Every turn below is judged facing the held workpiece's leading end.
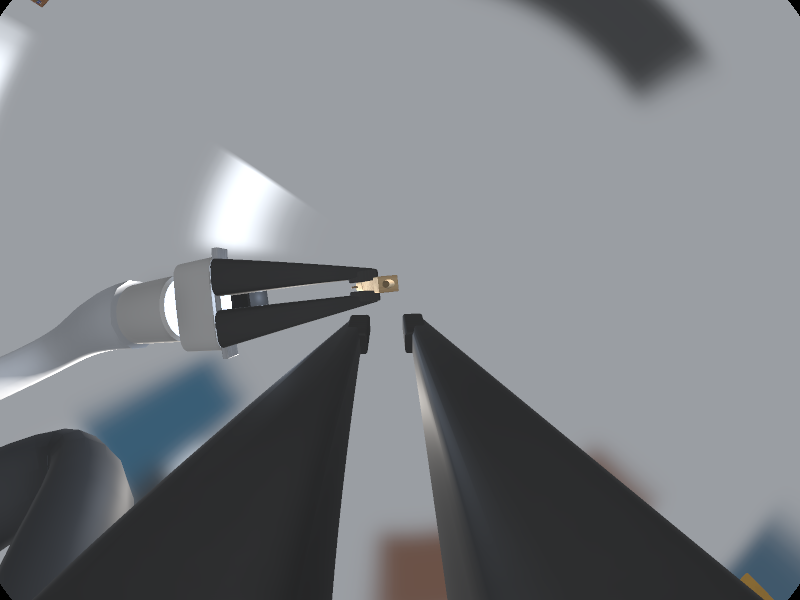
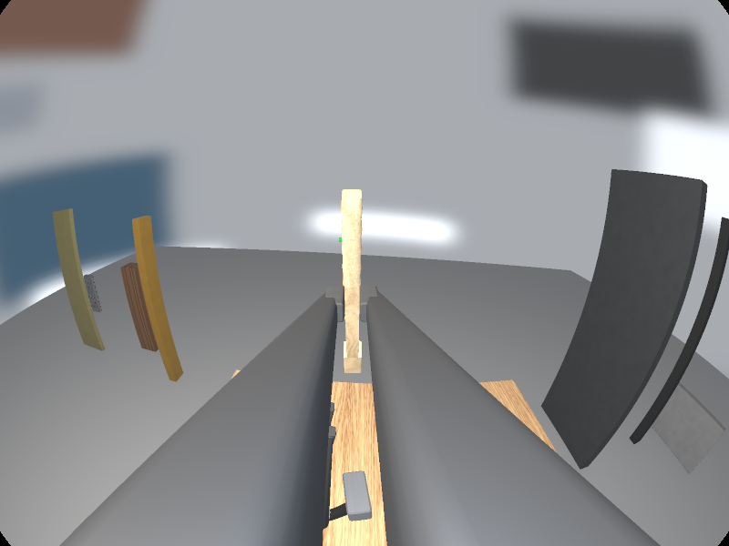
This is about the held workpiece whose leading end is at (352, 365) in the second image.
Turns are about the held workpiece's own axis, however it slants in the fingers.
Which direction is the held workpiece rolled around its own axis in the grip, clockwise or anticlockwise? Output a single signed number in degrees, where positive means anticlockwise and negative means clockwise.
0
